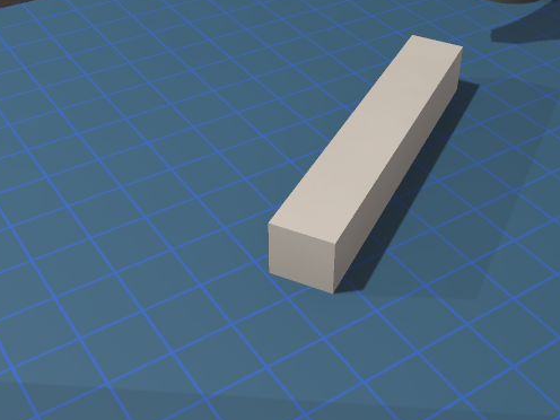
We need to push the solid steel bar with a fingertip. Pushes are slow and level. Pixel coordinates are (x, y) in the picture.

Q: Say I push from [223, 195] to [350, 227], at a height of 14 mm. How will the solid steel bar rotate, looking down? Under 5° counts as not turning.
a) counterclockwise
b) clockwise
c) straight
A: a
